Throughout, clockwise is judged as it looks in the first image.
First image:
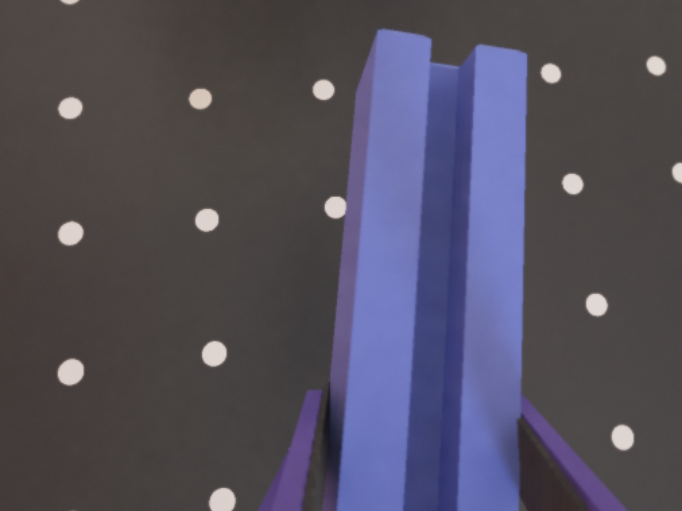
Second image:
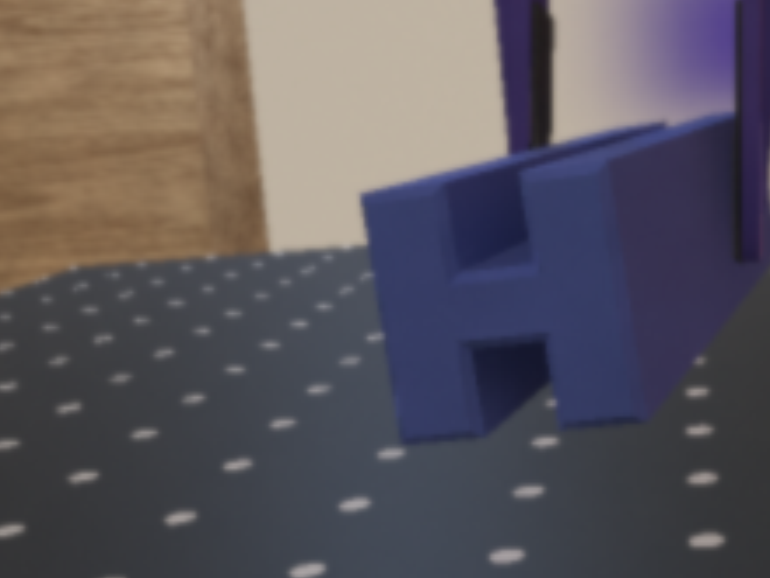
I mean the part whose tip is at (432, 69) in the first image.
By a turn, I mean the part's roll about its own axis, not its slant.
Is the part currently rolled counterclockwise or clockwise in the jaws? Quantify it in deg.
clockwise, 7.8°
